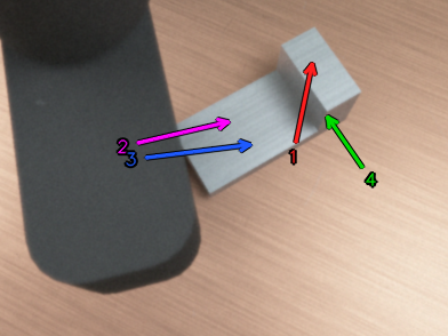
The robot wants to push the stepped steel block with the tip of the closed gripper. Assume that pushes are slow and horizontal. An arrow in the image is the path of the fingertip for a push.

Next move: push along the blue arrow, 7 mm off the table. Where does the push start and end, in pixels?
From [146, 157] to [249, 144]

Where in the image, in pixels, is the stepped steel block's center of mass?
[281, 107]

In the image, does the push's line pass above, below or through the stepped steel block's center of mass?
Below it

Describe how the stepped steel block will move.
It slides, and turns counterclockwise by about 5° (seen from above).
